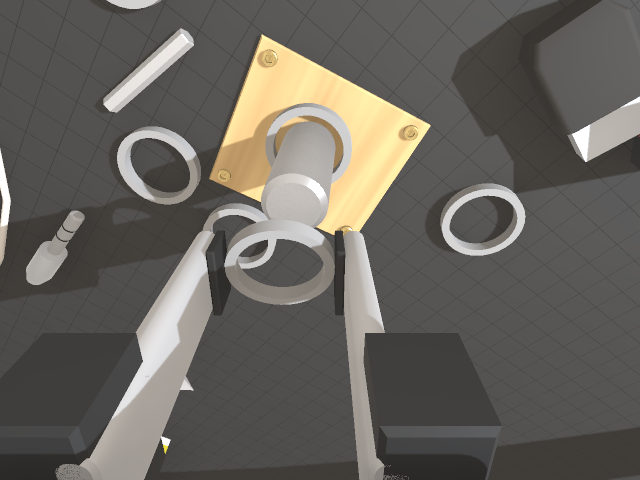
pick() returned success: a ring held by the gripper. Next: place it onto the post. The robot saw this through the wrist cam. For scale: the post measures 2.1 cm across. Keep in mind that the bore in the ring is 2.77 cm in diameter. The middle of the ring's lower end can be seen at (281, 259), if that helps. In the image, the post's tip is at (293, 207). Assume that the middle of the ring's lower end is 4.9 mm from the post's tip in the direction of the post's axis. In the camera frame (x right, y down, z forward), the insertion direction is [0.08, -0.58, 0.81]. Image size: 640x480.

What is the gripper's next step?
Tilt the ring's back end 7.5 degrees to the left and 6.9 degrees toward the viewer, pivoting on its leading end. Move the ring 17 mm toward the viewer. Then guide it straight on.
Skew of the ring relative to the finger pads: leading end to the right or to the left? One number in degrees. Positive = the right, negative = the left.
-1.0
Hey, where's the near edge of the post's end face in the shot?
(299, 183)
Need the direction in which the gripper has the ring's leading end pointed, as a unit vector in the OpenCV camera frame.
[-0.02, -0.69, 0.72]
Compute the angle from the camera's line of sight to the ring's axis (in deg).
46.5 degrees
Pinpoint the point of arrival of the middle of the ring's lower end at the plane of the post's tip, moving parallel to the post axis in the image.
(283, 249)
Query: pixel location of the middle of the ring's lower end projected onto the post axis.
(291, 216)
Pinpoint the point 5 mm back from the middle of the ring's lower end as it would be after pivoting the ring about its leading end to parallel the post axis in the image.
(278, 269)
